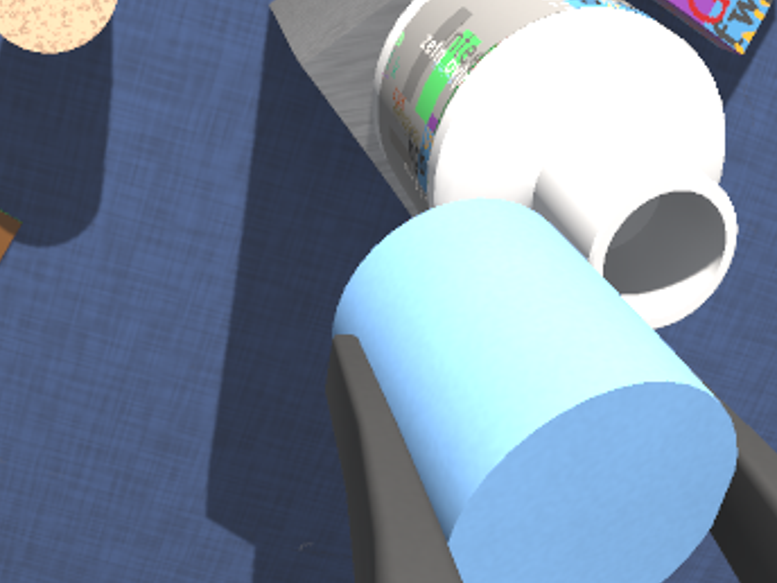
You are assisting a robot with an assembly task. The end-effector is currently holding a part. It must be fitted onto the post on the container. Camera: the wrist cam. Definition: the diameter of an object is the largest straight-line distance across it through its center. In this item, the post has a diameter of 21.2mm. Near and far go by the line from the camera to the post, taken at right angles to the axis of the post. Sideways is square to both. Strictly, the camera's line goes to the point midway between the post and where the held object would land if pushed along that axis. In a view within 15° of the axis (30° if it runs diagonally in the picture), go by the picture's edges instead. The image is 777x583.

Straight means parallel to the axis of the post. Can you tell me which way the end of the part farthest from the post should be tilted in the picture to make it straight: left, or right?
Left

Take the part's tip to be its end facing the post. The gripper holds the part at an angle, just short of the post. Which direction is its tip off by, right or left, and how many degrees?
Left, 3.5 degrees

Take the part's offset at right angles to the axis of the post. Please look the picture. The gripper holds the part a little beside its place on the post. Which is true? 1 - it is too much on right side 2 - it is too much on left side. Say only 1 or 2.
2
